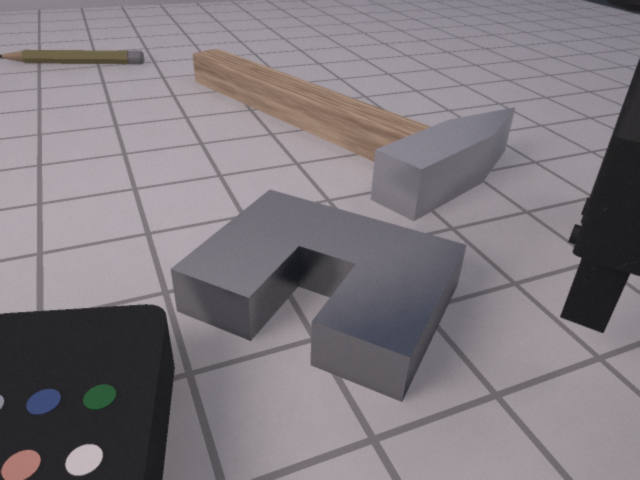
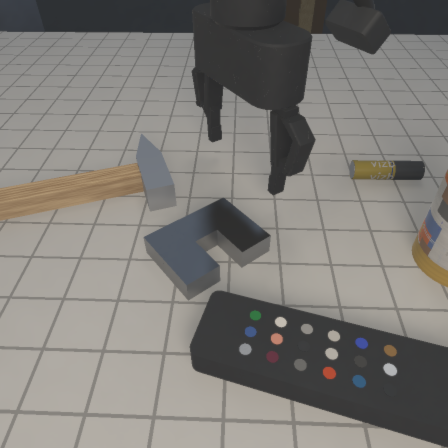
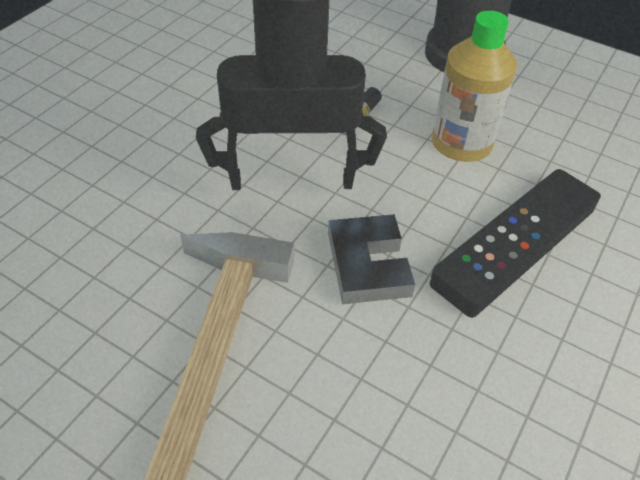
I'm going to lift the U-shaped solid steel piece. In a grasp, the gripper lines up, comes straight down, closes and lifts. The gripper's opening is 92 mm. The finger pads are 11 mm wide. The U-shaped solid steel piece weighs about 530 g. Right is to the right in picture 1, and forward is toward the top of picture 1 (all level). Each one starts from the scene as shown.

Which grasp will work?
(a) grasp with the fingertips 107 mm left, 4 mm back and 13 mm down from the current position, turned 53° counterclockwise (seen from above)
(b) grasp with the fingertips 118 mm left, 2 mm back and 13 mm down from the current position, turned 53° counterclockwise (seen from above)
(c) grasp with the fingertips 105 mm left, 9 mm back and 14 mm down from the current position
(c)

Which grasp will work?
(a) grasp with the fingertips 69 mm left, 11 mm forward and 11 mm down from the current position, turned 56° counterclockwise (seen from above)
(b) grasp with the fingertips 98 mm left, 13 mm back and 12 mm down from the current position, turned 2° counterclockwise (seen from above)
(b)

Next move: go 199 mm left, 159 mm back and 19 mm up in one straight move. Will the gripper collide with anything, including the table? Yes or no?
Yes
